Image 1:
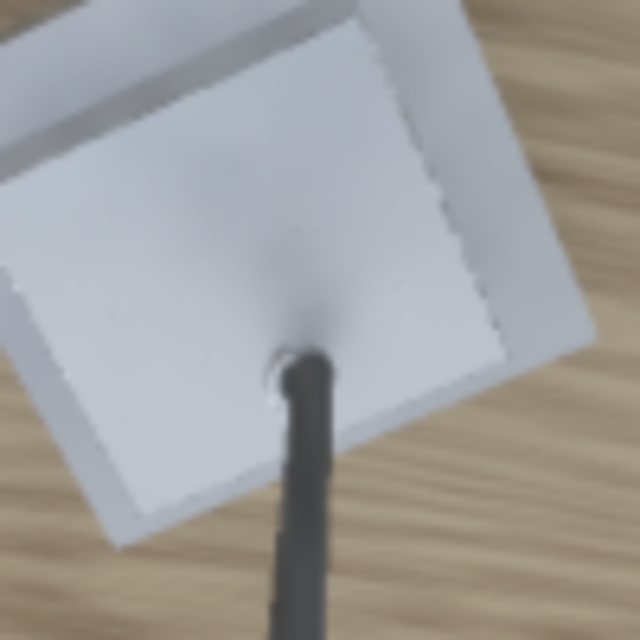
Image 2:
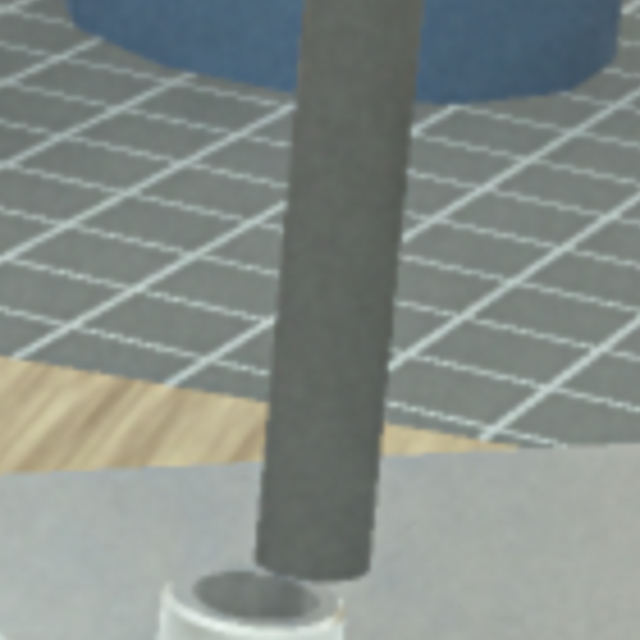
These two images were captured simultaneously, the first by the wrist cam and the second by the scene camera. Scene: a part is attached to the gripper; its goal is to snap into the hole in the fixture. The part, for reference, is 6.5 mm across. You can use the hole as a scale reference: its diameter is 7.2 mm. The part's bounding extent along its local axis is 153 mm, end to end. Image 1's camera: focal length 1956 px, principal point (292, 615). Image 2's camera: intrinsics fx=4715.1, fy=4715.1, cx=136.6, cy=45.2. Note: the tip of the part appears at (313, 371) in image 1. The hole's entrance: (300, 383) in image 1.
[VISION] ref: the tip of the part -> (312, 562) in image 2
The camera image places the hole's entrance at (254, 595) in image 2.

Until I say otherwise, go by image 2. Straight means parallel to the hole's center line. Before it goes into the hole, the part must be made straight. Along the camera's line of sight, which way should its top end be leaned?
Toward the camera

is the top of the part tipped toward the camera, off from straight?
no

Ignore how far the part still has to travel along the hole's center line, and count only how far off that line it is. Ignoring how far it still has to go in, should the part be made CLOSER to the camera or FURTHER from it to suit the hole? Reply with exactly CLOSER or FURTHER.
FURTHER

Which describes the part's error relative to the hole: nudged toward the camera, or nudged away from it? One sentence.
It's nudged toward the camera.

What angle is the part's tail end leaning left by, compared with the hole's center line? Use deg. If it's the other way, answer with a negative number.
+1.2

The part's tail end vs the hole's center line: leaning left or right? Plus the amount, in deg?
Left, 1.2 deg

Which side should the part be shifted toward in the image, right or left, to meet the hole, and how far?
Left, 3.0 mm

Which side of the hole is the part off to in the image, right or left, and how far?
Right, 3.0 mm
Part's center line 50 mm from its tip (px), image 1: (305, 501)
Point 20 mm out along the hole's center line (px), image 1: (302, 427)
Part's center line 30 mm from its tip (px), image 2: (360, 41)
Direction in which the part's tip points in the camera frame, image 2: [-0.08, 0.97, 0.22]
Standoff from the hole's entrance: 3.1 mm
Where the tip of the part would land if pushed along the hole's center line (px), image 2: (306, 613)
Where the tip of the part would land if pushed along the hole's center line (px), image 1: (312, 365)

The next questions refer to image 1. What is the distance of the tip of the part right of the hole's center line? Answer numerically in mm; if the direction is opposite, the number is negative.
+2.1

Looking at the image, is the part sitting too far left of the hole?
No
